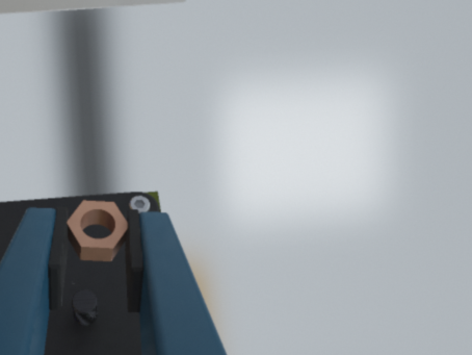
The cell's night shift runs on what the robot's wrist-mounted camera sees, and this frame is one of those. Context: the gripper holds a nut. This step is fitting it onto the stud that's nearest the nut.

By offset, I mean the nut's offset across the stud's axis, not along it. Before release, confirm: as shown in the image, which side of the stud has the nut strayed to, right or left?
Right
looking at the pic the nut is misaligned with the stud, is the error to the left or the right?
to the right
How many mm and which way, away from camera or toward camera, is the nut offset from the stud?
1.4 mm away from the camera.
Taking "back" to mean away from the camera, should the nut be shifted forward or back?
forward
